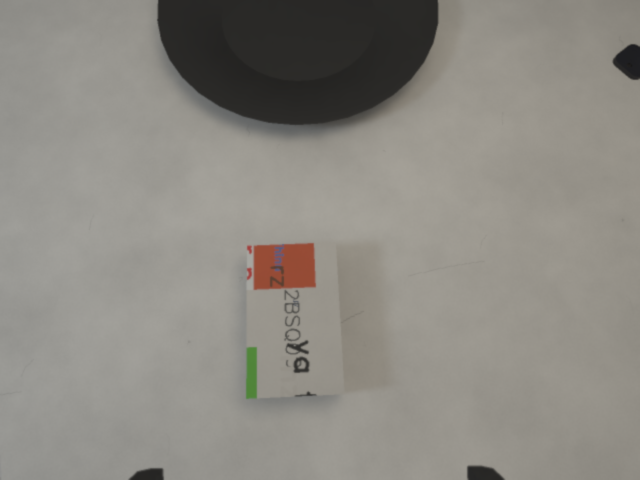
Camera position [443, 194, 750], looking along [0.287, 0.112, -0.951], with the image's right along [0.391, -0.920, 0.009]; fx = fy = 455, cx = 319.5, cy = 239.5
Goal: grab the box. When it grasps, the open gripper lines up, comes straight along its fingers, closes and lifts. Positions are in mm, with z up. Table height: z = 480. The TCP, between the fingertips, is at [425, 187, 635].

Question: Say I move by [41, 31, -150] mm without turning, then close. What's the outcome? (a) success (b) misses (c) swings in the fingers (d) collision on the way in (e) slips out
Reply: a

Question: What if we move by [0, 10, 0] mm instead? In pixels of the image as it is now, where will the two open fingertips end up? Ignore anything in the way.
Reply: [124, 455] and [424, 453]
